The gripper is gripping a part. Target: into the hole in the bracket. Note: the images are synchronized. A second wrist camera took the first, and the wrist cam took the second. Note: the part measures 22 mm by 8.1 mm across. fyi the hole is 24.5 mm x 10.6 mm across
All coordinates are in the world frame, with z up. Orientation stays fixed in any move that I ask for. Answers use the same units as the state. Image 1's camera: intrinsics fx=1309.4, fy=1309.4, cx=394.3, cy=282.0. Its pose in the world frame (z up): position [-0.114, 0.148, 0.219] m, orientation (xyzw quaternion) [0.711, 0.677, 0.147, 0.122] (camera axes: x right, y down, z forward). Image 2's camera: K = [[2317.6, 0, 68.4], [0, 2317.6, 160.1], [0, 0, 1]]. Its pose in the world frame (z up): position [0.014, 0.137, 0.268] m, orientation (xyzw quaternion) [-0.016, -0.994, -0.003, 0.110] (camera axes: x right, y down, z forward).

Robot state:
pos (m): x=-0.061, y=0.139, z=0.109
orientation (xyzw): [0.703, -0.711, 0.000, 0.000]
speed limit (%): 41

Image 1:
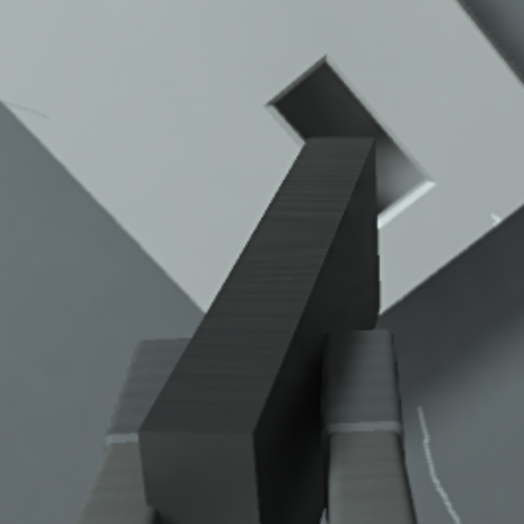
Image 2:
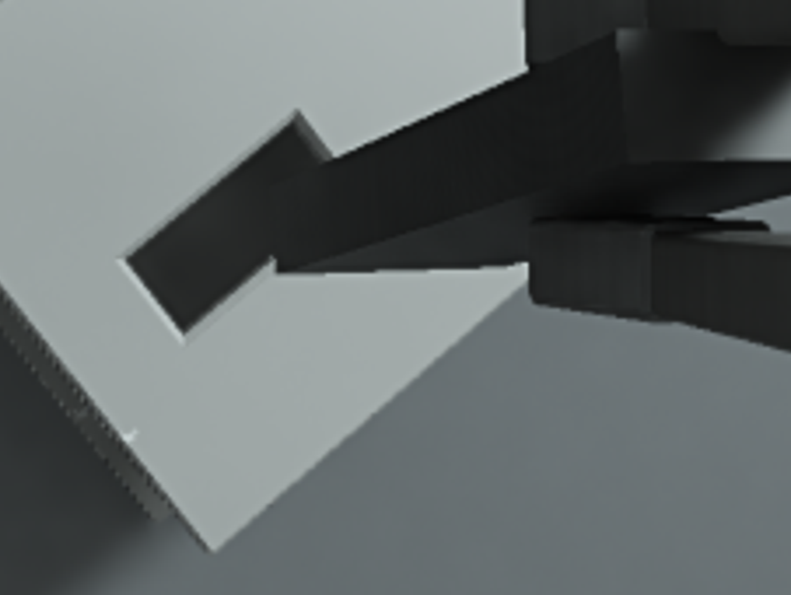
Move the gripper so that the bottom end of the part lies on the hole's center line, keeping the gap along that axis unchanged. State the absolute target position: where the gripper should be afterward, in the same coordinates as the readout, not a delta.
x=-0.059, y=0.140, z=0.109

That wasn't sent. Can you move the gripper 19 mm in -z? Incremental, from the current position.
x=0.000, y=0.000, z=-0.019
